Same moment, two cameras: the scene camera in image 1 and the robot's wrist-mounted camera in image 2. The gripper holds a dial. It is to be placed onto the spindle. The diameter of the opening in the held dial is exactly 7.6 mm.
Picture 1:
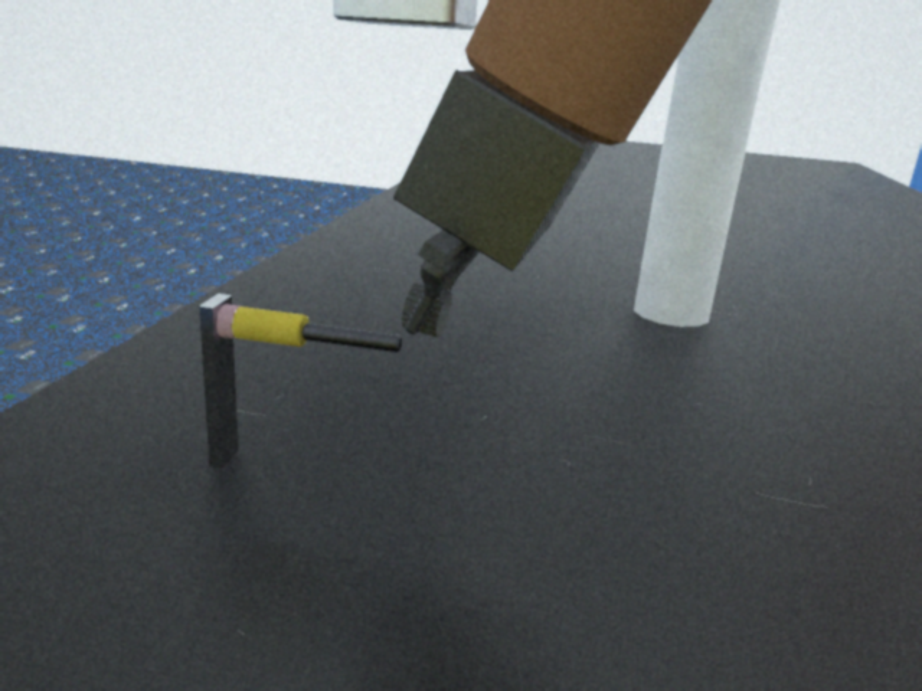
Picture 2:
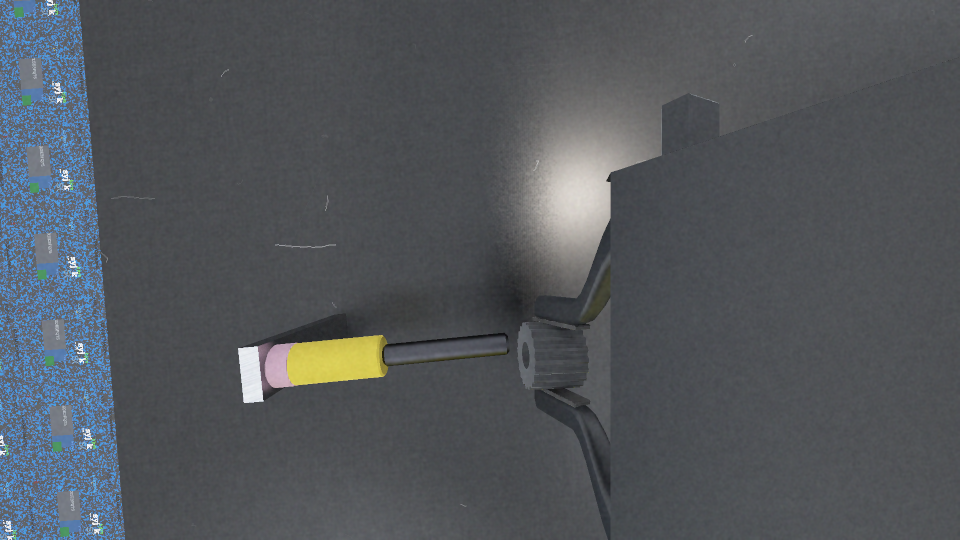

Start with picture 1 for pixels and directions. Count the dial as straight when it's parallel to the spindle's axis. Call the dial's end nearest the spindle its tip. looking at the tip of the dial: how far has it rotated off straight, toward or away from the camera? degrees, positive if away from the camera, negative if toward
+3°
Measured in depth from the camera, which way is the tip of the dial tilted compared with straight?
Away from the camera
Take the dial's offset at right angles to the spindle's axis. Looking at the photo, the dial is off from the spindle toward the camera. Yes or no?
Yes
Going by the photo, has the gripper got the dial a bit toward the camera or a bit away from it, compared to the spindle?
A bit toward the camera, 6 mm.
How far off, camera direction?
6 mm too close to the camera.
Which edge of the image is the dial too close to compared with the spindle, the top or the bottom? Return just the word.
top
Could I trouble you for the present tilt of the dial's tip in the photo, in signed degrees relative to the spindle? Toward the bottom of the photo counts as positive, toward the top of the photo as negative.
-9°
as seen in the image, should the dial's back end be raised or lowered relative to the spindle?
it should be raised.
